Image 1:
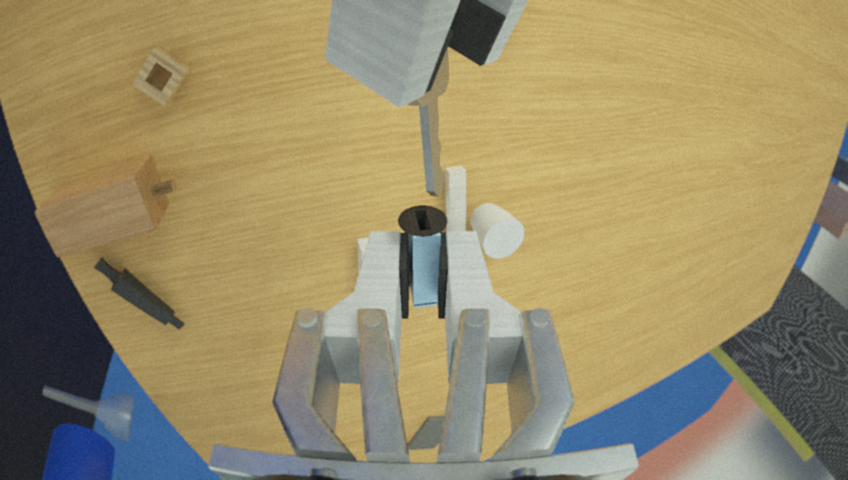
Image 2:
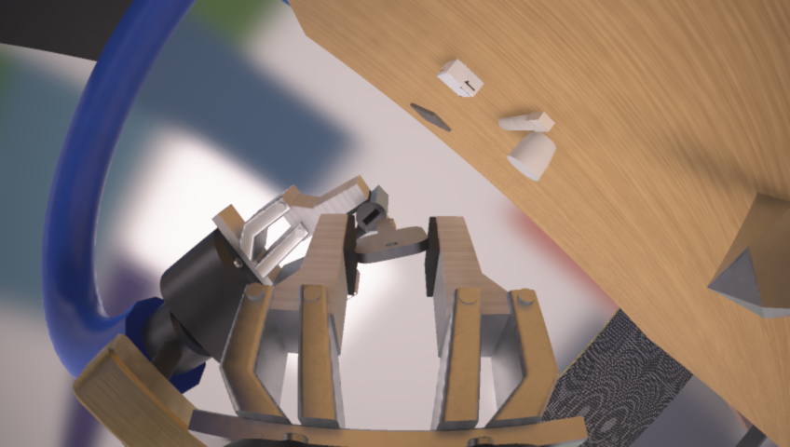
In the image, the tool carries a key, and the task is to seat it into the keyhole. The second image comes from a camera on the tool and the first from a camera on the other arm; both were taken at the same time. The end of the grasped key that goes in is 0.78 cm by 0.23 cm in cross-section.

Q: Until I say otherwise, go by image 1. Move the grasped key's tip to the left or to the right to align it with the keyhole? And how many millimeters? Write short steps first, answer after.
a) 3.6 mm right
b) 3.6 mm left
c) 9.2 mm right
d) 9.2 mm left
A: Tip at (436, 194), keyhole at (422, 220)
Gap along the axis ≈ 4.9 mm
Pushed straight in, it lands at (435, 208)
Its miss has a component of 12.9 px to the right
Scale that way ≈ 3.56 px/mm
Offset = 12.9 / 3.56 = 3.6 mm
=> b
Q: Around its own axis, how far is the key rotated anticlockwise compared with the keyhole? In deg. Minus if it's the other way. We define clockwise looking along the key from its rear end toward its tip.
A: -32
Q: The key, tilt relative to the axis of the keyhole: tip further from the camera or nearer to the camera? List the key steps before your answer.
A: If it were straight, the key would be seen about 54° from end-on
It's seen about 63° from end-on
Its rear end leans 63 - 54 = 9° further from the camera, so its tip points nearer to the camera
=> Nearer
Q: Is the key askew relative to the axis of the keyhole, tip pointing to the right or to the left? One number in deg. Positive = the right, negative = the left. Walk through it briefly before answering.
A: Tip at (436, 194)
20 mm back along its center line: (431, 126)
If it were straight, that would be at (438, 130)
The difference has a component of 7.1 px to the left
At about 3.95 px/mm, that's 7.1 / 3.95 = 1.8 mm
Its rear end leans asin(1.8 / 20) = 5° that way, so its tip points to the right
=> 5
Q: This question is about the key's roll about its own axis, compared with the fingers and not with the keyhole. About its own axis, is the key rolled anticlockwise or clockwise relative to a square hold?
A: Anticlockwise
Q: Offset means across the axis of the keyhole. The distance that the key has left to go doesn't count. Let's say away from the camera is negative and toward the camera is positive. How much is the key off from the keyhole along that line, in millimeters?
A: -5.4 mm
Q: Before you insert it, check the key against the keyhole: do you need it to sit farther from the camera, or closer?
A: Closer
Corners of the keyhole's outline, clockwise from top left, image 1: (414, 211), (425, 210), (431, 229), (419, 230)
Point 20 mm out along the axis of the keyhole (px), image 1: (423, 157)
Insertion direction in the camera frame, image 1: [-0.01, 0.74, 0.67]
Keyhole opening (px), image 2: (371, 216)
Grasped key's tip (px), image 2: (385, 221)
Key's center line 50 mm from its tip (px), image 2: (393, 252)
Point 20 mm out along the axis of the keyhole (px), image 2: (368, 233)
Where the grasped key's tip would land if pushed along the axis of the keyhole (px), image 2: (385, 217)
